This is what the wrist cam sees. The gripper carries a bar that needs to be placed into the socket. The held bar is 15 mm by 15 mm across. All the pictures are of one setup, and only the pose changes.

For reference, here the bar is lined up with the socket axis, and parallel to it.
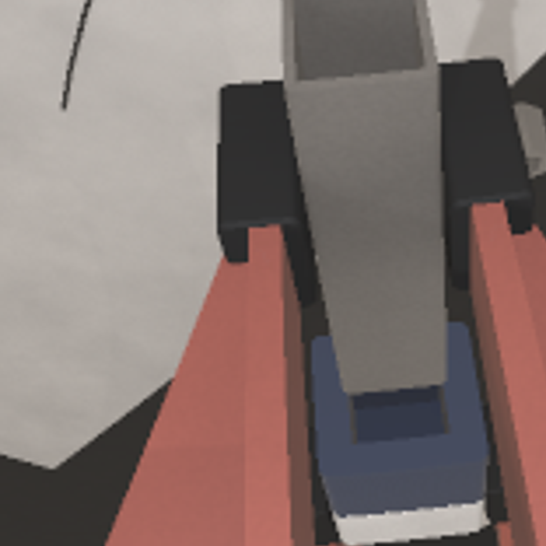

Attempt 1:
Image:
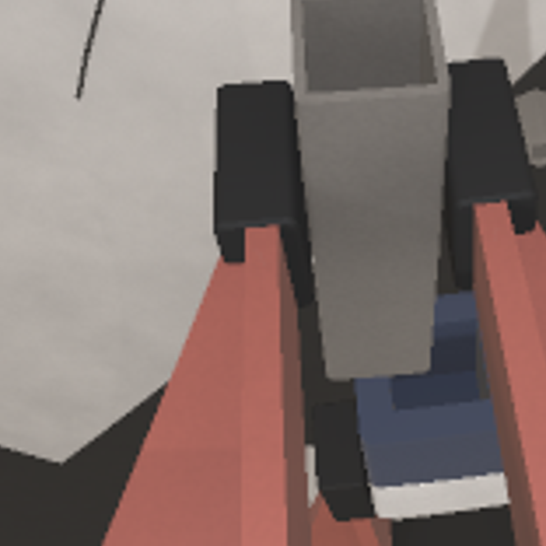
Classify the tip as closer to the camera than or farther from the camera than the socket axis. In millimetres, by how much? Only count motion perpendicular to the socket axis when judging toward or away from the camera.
1.6 mm closer

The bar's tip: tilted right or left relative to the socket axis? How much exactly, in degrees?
3° left

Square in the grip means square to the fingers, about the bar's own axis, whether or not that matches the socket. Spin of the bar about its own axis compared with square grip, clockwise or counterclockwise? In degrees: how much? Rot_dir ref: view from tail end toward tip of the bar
0°

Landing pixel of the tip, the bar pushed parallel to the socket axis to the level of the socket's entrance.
(380, 377)

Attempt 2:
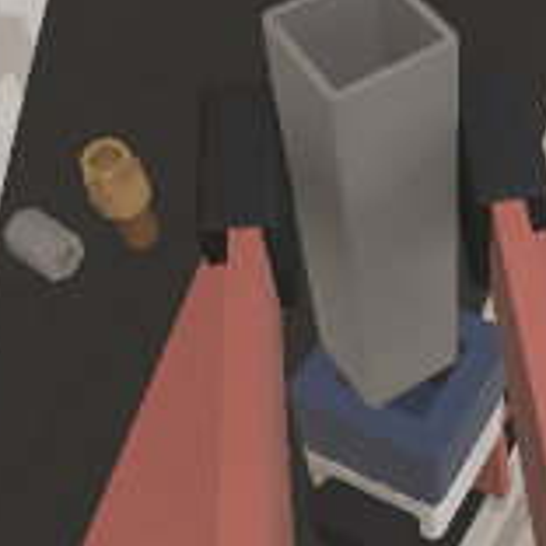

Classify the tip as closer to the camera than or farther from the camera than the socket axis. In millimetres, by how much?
2.9 mm closer

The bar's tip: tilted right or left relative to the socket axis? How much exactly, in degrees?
0°

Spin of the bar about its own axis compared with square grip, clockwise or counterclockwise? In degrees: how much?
27° counterclockwise

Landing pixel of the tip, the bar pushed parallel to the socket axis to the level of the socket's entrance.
(389, 379)

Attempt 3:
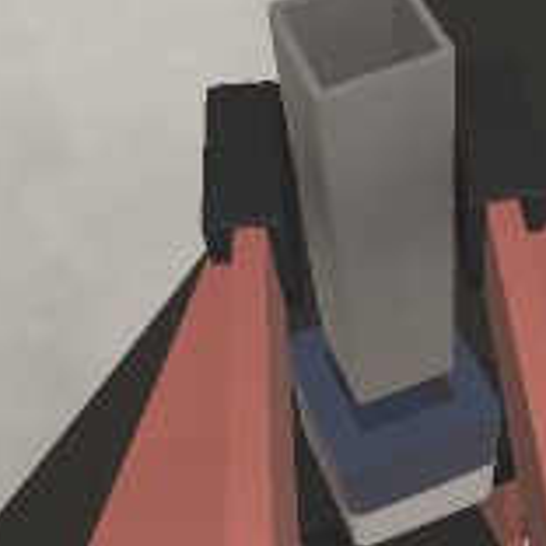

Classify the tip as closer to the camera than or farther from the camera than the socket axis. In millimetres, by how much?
0.0 mm

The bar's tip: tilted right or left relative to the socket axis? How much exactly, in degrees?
0°

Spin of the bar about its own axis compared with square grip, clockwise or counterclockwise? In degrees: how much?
18° counterclockwise

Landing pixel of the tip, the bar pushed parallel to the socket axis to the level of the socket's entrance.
(389, 376)

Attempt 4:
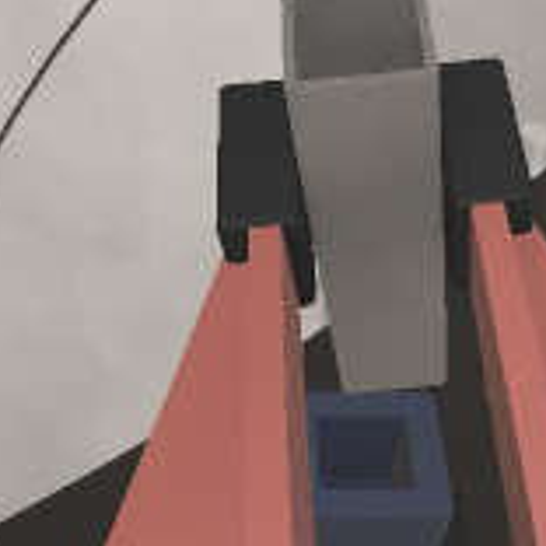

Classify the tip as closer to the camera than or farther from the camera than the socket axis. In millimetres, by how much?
0.1 mm farther

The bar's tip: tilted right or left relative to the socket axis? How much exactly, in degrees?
9° right

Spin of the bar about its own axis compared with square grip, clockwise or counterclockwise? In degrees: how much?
0°

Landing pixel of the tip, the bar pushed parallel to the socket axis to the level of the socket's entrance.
(364, 451)

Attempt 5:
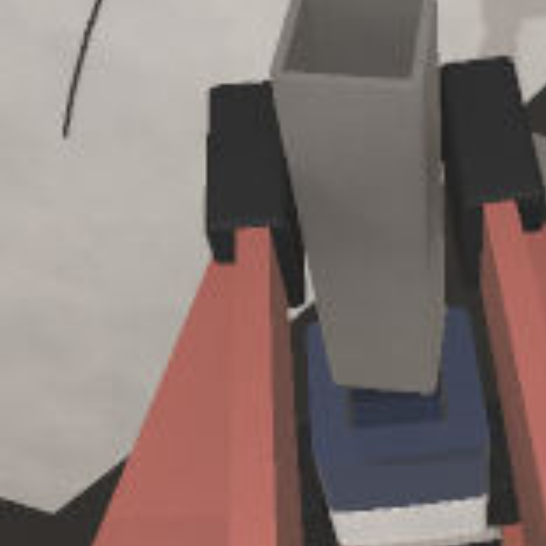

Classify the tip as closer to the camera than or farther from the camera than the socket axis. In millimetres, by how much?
0.0 mm

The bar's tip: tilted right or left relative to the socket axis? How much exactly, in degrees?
0°

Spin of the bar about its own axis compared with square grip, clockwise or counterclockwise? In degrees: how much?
13° clockwise

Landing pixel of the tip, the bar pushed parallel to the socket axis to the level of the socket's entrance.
(394, 382)

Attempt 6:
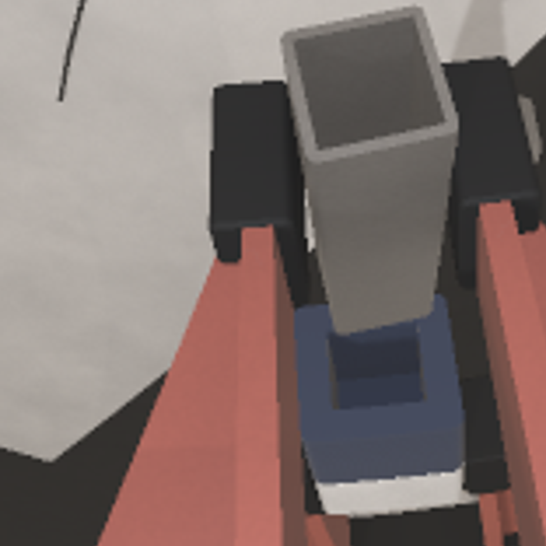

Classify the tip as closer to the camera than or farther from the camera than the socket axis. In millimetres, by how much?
4.4 mm farther

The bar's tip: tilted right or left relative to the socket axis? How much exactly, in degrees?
1° left

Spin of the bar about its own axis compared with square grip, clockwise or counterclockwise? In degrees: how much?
8° counterclockwise

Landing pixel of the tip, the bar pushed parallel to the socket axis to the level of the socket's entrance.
(381, 342)

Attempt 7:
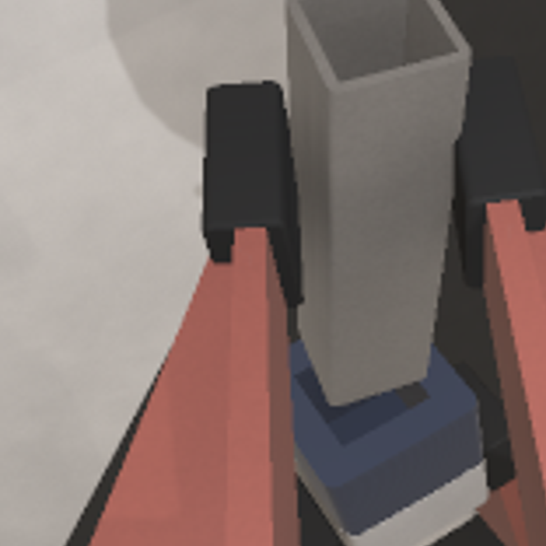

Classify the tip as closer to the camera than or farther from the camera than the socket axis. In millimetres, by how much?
0.4 mm farther

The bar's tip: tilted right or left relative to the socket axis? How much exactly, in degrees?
8° left

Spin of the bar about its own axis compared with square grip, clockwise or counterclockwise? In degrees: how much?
17° counterclockwise

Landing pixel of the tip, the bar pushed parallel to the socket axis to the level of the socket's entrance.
(370, 382)
